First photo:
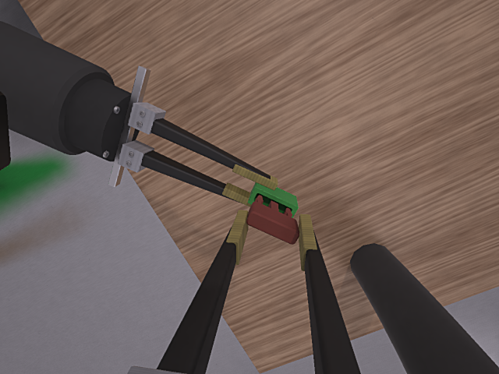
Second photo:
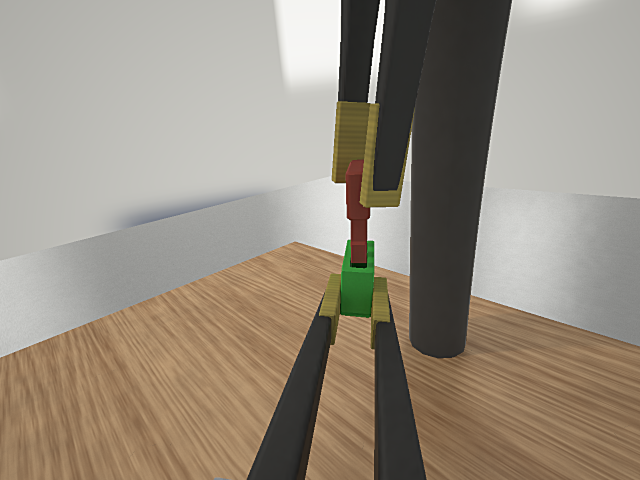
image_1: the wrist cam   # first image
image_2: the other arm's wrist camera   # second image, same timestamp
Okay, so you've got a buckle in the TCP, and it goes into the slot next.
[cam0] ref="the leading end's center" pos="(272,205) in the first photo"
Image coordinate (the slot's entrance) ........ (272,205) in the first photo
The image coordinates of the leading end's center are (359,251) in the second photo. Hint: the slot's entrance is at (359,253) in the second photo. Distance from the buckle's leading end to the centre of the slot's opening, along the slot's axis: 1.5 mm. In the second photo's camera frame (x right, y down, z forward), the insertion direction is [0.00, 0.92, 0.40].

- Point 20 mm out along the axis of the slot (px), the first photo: (272,216)
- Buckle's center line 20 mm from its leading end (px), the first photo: (272,215)
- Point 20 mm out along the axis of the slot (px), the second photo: (361,214)
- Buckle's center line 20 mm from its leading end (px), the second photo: (359,211)
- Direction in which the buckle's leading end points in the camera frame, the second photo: [0.06, 0.92, 0.39]
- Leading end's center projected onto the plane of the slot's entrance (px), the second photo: (359,254)
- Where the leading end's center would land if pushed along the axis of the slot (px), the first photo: (272,205)
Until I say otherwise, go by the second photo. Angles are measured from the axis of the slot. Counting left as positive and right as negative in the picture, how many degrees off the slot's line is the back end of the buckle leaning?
3°
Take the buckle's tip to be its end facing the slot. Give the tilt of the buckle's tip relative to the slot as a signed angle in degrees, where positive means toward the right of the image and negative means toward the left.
+3°
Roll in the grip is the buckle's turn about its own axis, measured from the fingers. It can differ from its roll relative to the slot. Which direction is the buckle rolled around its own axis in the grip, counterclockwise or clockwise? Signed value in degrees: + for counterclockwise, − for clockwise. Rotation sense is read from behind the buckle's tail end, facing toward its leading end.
-23
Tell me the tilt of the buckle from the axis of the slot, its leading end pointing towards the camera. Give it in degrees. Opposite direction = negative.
0
